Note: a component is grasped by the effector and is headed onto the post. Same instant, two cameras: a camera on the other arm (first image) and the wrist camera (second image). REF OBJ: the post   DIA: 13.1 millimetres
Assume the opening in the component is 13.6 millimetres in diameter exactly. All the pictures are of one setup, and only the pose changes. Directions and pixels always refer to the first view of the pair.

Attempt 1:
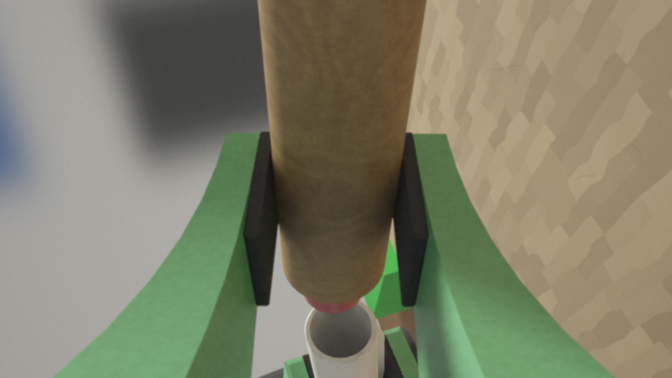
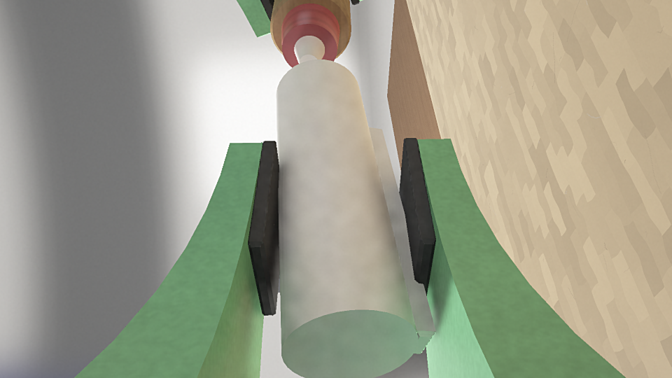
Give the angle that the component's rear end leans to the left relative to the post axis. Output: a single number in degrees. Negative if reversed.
-5
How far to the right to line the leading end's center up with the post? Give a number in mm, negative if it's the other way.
-2
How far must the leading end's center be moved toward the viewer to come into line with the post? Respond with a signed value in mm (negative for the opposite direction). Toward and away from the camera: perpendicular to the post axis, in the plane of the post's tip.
1
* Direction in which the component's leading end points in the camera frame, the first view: [-0.06, -0.66, -0.75]

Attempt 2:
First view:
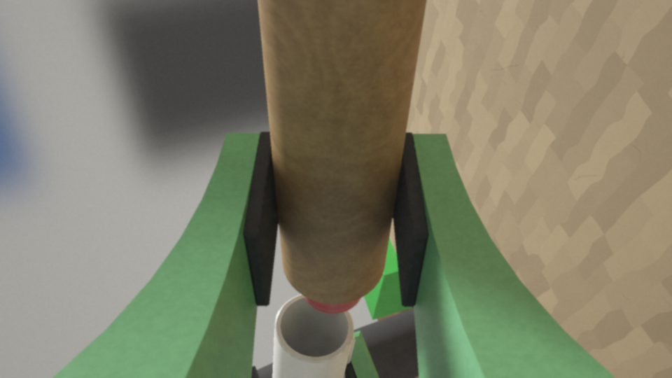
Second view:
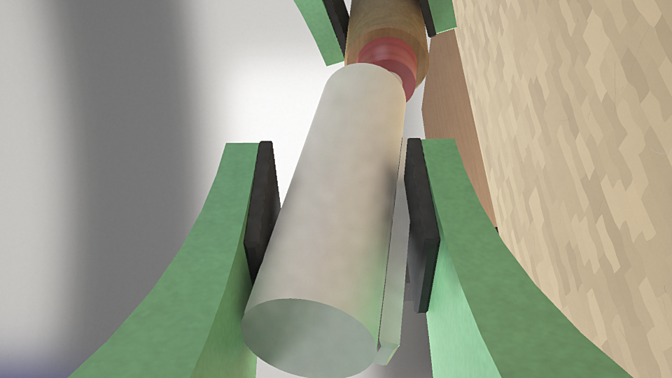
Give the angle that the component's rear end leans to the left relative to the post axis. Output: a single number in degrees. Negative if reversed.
5
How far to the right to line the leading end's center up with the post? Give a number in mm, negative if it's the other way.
4
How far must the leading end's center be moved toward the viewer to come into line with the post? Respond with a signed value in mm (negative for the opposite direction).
-3
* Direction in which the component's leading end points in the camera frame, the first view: [0.10, -0.71, -0.69]
